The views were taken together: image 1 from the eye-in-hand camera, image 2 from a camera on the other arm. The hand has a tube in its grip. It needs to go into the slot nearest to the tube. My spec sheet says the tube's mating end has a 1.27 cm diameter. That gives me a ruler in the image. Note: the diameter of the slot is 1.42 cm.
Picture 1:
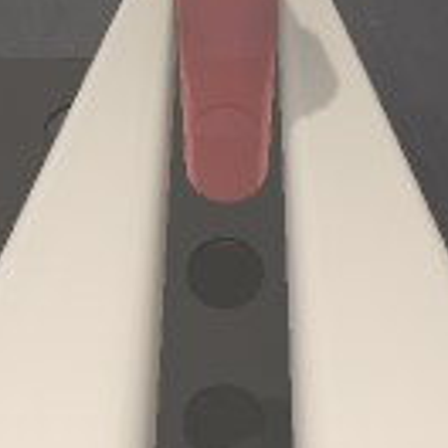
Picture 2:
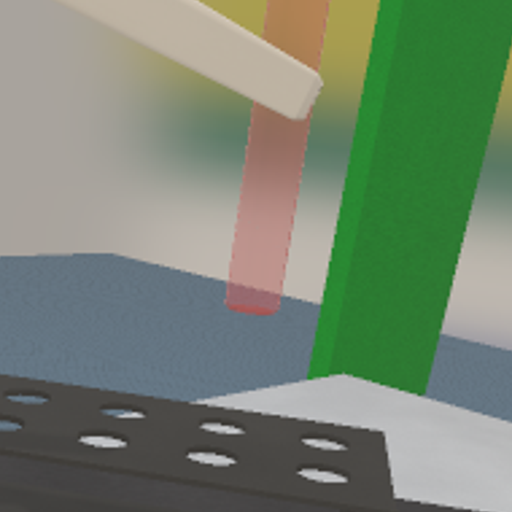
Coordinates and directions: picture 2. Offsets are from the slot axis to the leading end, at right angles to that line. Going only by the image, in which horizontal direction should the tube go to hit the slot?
Leftward
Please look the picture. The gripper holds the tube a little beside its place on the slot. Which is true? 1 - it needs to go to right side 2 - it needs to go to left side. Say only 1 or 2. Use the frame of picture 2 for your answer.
2
